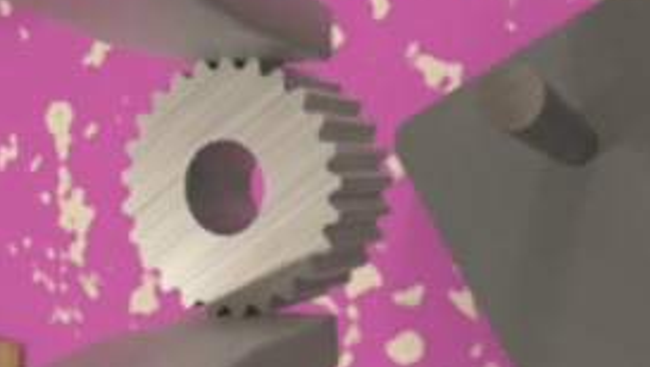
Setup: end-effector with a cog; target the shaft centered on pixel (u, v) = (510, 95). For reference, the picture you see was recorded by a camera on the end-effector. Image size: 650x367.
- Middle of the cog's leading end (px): (287, 185)
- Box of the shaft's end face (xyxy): [476, 61, 544, 130]
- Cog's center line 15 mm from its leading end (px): (232, 187)
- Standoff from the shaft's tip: 0.2 cm
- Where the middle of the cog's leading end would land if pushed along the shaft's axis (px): (292, 186)
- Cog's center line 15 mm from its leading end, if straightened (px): (232, 175)
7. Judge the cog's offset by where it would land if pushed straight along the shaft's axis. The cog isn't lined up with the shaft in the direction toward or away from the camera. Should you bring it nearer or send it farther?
Nearer
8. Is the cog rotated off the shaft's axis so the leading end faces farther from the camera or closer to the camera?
Farther
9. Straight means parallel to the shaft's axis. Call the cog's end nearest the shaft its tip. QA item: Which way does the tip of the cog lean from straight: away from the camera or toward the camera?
The tip leans 2° away from the camera.
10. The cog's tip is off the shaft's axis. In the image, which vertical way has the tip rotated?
Up
